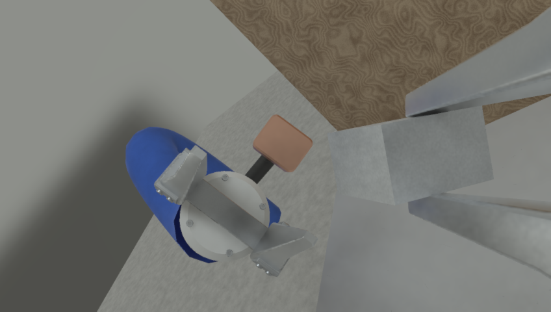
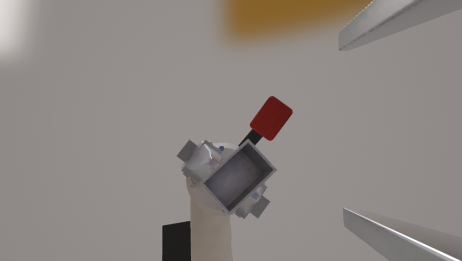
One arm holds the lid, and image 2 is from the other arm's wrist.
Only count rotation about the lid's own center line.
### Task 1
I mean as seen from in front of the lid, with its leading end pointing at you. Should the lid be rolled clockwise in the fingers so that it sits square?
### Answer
No
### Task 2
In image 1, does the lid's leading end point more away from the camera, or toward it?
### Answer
Away
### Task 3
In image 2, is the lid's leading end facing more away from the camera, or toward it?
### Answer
Toward
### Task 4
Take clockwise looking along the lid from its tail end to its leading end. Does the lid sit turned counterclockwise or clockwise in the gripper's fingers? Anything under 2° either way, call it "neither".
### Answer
Counterclockwise
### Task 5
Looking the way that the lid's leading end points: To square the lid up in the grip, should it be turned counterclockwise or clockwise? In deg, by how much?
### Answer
Clockwise, 10°
